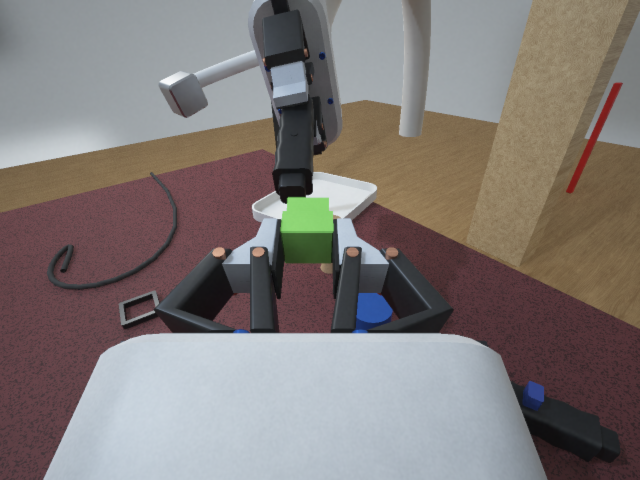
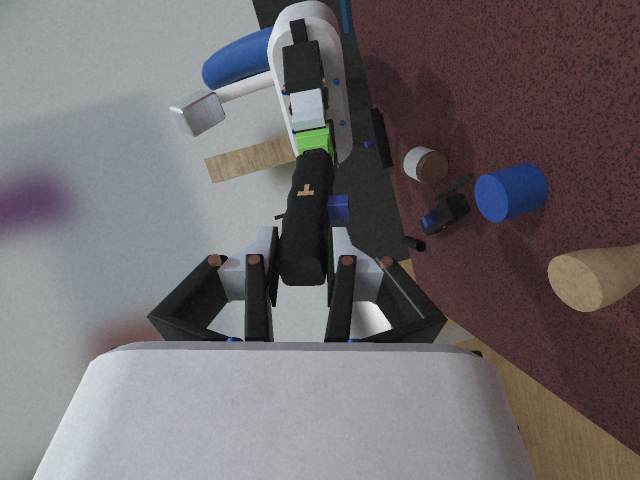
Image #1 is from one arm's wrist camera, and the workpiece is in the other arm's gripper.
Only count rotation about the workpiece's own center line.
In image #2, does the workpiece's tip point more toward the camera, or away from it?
Away
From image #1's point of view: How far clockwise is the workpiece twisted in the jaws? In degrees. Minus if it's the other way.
10
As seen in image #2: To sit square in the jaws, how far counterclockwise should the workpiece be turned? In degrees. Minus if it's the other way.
-10
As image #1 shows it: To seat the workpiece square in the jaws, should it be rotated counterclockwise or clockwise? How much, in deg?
Counterclockwise, 10°
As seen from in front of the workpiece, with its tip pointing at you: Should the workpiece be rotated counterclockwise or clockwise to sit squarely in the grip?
Counterclockwise
